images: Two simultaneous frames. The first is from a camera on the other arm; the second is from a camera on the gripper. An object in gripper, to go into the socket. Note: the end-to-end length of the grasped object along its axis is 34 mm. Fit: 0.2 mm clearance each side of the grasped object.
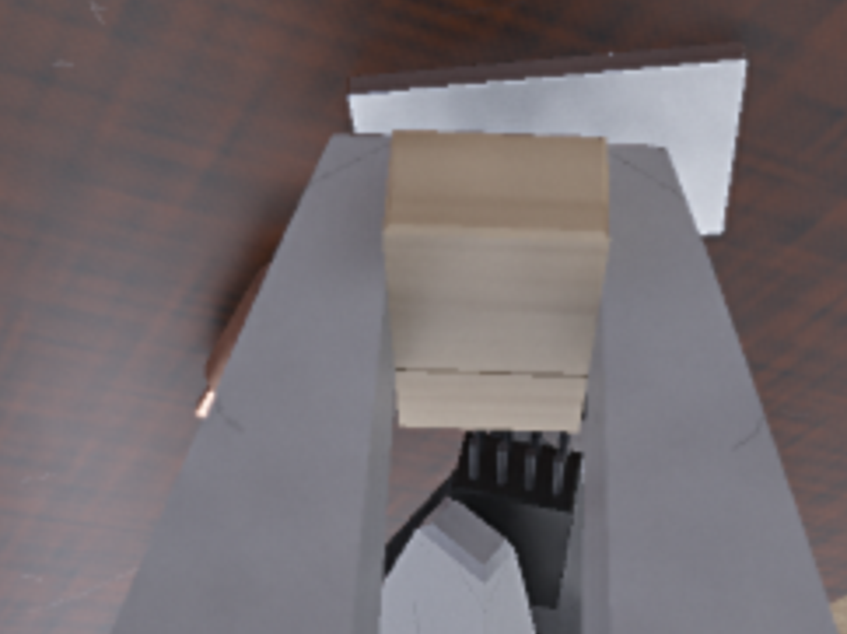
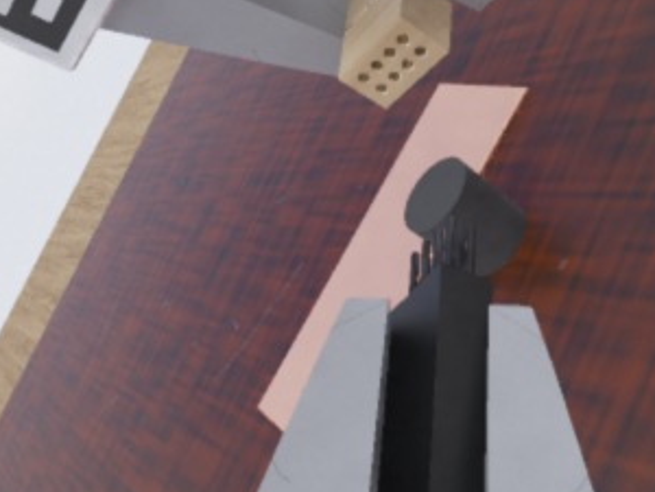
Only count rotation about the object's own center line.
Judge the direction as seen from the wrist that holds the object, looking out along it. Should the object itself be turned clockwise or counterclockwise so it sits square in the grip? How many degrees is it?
28 deg counterclockwise

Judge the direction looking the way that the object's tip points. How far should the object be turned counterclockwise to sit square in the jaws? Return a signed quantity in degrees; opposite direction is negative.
+28

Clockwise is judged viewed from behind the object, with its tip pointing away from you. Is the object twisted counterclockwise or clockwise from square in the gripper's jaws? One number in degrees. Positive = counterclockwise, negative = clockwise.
-28
